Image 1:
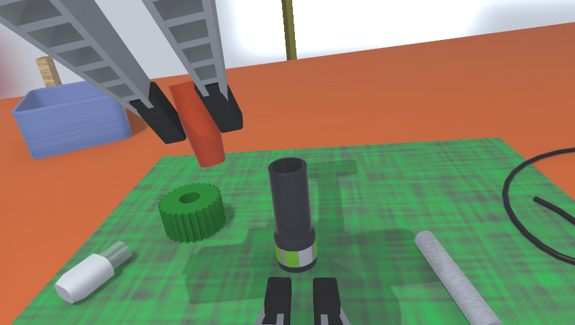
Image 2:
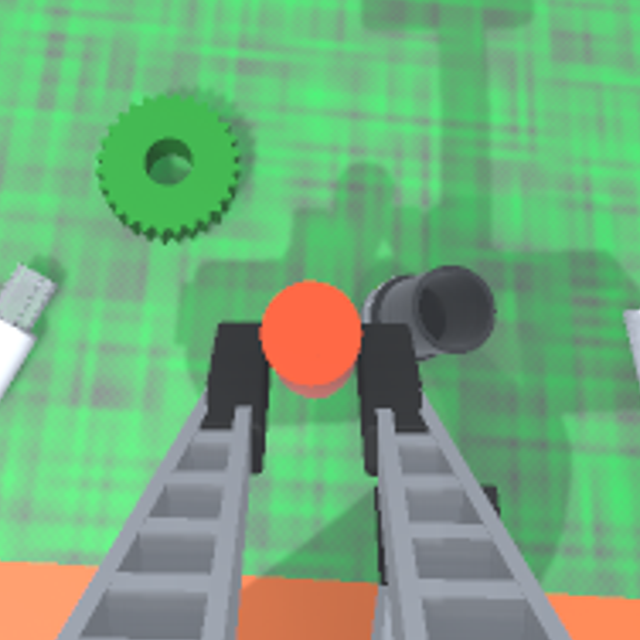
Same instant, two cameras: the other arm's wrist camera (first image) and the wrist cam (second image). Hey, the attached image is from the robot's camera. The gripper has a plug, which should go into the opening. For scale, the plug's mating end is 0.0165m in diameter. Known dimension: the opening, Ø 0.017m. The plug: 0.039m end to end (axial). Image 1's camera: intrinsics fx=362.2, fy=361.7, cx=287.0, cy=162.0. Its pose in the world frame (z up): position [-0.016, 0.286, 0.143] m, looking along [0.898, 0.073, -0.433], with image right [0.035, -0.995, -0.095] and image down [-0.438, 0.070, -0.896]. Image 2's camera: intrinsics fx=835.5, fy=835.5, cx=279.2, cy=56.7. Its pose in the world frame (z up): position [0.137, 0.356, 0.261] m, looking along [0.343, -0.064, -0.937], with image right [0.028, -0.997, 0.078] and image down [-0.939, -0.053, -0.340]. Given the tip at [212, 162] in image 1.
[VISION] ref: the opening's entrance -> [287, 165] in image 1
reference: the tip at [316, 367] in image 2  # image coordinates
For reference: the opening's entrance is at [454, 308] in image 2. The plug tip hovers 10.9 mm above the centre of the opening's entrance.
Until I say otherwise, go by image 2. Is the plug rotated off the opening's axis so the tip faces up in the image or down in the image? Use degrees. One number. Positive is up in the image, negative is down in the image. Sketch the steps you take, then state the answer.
Tip at [316, 367]
30 mm back along its center line: [312, 341]
If it were straight, that would be at [336, 368]
The difference has a component of 27.8 px up in the image
At about 5.86 px/mm, that's 27.8 / 5.86 = 4.7 mm
Its tail end leans asin(4.7 / 30) = 9° that way, so its tip points down in the image
Answer: -9
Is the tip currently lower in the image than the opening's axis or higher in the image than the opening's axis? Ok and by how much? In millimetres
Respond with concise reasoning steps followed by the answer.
Tip at [316, 367], opening at [454, 308]
Gap along the axis ≈ 10.9 mm
Pushed straight in, it lands at [310, 367]
Its miss has a component of 58.7 px down in the image
Scale that way ≈ 4.59 px/mm
Offset = 58.7 / 4.59 = 12.8 mm
Answer: lower, 12.8 mm
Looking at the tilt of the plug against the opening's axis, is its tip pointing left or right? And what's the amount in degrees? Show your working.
Tip at [316, 367]
30 mm back along its center line: [312, 341]
If it were straight, that would be at [336, 368]
The difference has a component of 22.7 px left
At about 5.48 px/mm, that's 22.7 / 5.48 = 4.1 mm
Its tail end leans asin(4.1 / 30) = 8° that way, so its tip points right
Answer: right, 8 deg
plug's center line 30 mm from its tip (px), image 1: [193, 100]
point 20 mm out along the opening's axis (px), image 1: [283, 128]
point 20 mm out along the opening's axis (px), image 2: [480, 303]
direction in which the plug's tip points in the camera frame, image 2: [0.06, 0.48, 0.87]
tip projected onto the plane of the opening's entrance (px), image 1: [217, 182]
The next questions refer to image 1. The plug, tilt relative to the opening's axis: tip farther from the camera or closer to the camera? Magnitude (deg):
closer, 10 deg
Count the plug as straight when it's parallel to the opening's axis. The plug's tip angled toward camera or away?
toward
